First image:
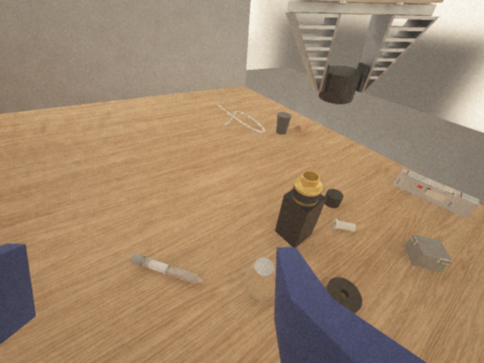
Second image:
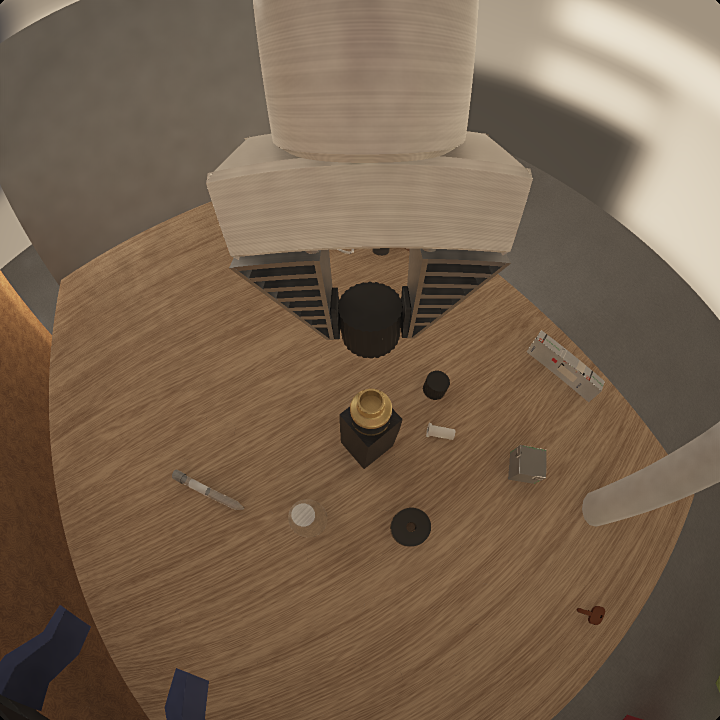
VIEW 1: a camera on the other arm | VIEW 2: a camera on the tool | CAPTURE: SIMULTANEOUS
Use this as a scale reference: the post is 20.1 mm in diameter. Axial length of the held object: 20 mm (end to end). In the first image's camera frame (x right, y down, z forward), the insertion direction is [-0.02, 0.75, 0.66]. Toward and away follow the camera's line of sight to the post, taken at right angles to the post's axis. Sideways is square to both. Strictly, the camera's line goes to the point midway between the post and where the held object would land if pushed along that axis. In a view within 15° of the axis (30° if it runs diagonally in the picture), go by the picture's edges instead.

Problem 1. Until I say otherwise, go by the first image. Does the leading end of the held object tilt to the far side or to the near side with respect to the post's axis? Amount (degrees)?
Far side, 1°
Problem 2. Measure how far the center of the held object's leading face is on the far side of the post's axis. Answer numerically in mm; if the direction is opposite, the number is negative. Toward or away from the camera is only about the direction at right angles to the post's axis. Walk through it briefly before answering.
The first image: leading end at x=335, y=97, post at x=310, y=176
The second image: leading end at x=370, y=333, post at x=371, y=400
Let g be the gap along the axis, d the offset away from the first image's camera, and s the offset to the right in the first image
s ≈ 1.7 mm
In the first image it looks 66.7 mm out along the axis: 0.78 g + 0.63 d = 66.7
In the second image it looks 30.7 mm out along the axis: 0.4 g + 0.85 d - 0.34 s = 30.7
Solving: g = 90.0 mm, d = -5.6 mm
Answer: -5.6
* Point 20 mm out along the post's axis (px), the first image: x=314, y=161
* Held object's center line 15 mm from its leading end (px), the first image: x=340, y=78
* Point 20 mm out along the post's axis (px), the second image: x=371, y=388
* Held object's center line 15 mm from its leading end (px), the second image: x=370, y=313
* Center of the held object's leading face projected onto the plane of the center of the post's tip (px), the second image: x=370, y=408
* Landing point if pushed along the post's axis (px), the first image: x=311, y=179
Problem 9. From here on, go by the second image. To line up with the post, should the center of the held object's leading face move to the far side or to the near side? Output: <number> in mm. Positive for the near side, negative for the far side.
-5.6
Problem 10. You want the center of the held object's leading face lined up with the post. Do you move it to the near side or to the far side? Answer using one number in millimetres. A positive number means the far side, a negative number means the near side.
5.6
